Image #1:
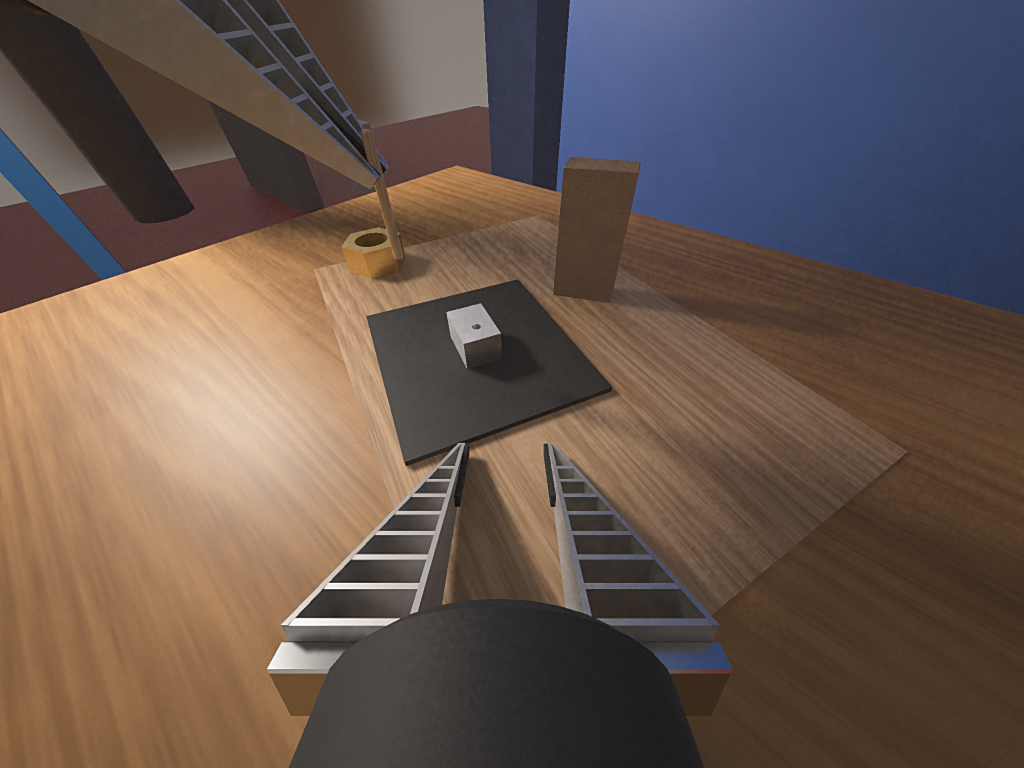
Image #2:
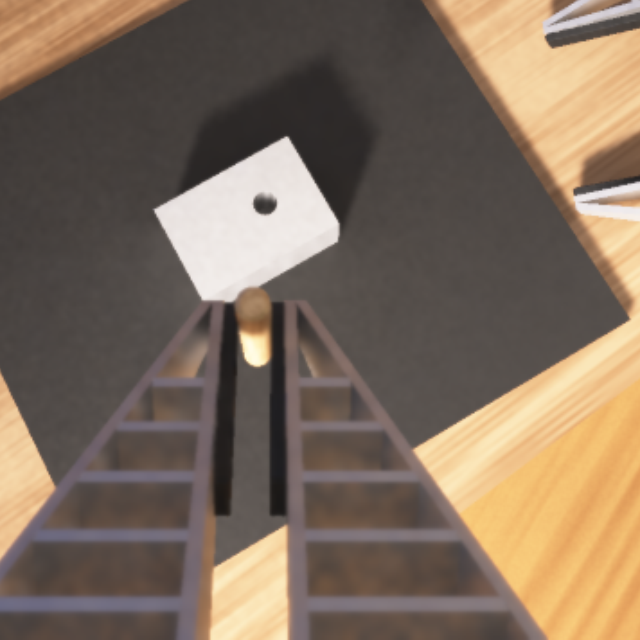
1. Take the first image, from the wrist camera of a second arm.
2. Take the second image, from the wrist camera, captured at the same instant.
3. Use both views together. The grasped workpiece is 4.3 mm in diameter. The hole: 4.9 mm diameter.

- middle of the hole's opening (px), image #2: (265, 203)
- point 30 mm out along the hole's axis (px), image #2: (256, 165)
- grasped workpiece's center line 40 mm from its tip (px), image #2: (253, 315)
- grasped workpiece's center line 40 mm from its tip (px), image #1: (373, 160)
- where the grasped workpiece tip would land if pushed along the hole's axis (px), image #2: (268, 373)
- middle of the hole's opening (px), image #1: (476, 326)
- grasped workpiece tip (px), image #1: (399, 258)
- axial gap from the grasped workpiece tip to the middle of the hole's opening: 38.2 mm
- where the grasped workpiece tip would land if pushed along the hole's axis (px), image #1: (416, 324)
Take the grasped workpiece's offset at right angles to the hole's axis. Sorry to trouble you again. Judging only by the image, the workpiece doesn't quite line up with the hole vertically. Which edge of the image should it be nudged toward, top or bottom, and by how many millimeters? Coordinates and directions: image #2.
Top, 32.9 mm
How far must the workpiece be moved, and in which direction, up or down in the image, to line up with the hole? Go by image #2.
32.9 mm up
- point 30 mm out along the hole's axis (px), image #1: (471, 276)
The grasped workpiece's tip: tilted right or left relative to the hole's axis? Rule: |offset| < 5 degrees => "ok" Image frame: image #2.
ok
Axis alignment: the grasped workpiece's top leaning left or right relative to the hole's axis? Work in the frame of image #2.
right
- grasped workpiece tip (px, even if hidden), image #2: (257, 352)
